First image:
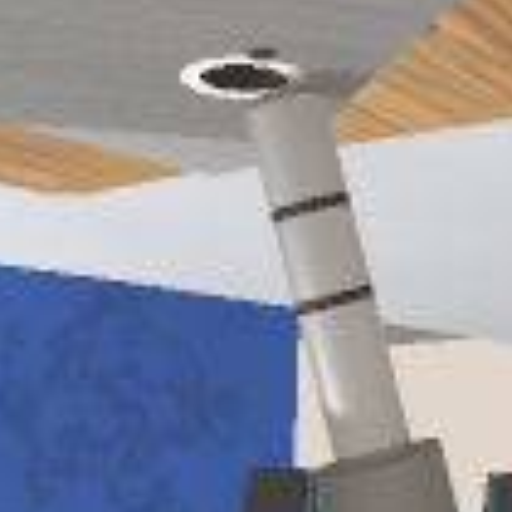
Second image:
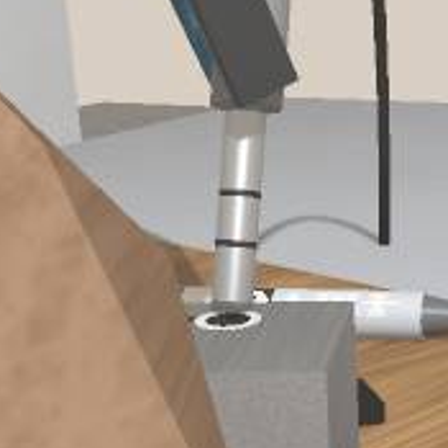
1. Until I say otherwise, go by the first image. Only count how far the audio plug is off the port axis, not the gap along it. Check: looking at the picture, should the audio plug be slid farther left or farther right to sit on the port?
Farther left
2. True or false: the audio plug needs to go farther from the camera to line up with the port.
False
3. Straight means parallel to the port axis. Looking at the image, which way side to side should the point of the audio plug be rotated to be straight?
Right
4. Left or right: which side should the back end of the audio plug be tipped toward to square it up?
Left
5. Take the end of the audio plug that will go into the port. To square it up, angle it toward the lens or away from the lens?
Away from the lens
